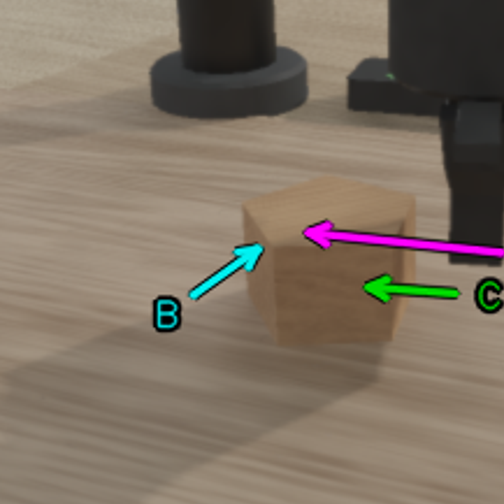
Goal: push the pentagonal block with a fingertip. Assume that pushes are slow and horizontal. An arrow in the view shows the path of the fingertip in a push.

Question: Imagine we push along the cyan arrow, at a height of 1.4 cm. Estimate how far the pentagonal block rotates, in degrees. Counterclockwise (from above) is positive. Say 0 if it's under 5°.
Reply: -28
